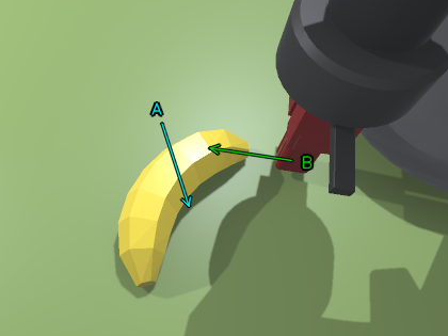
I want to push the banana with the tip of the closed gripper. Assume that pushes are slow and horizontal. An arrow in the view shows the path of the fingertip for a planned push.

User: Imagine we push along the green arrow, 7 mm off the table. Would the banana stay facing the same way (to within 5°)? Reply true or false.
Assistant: false

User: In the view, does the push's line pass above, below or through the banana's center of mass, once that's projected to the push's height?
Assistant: Above it

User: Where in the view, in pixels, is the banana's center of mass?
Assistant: (173, 189)

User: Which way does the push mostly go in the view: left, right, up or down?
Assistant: left

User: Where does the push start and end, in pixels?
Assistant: From (292, 160) to (210, 148)
